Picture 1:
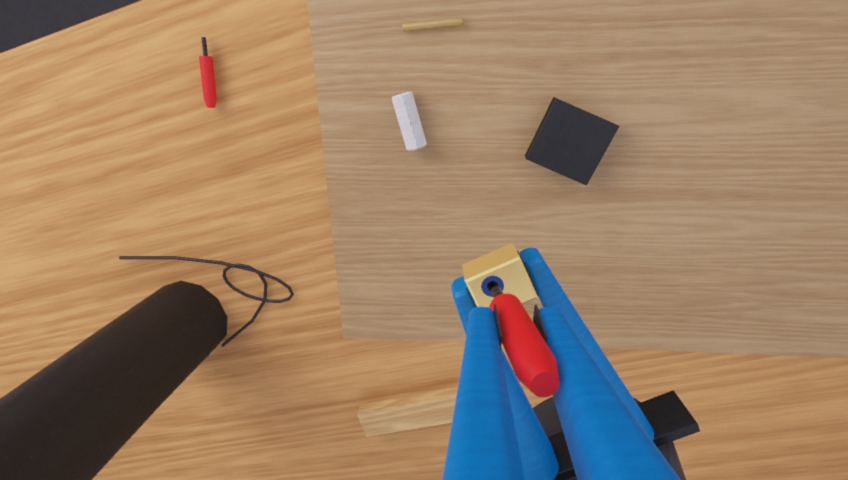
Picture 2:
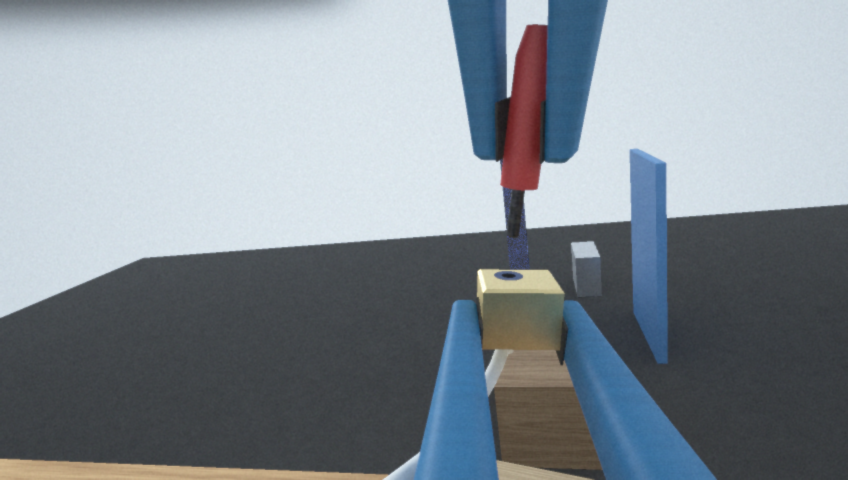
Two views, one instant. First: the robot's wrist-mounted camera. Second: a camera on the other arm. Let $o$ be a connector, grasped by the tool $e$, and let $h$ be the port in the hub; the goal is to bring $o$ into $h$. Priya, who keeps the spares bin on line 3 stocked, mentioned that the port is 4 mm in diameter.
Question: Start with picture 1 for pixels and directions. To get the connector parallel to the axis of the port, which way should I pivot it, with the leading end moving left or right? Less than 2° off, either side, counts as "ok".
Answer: Right
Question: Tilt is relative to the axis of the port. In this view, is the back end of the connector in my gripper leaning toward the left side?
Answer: No
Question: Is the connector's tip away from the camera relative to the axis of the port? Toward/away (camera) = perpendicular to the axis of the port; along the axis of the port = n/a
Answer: No
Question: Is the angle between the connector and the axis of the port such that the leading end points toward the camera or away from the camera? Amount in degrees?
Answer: Toward, 2°
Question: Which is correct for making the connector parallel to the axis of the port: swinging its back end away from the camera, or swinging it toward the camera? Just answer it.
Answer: Toward
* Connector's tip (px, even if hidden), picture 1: (495, 290)
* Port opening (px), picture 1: (492, 286)
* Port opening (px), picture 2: (508, 275)
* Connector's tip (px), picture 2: (512, 236)
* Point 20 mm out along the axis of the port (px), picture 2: (511, 204)
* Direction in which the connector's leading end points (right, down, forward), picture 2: [-0.07, 0.95, 0.30]
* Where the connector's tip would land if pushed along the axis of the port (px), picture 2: (510, 272)
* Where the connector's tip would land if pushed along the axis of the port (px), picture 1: (492, 278)
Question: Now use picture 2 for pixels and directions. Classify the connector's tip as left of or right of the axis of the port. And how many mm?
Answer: Right, 1 mm
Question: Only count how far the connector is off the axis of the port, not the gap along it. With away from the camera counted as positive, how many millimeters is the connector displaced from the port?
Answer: 3 mm
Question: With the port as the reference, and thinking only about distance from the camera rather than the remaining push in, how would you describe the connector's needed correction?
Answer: Closer to the camera
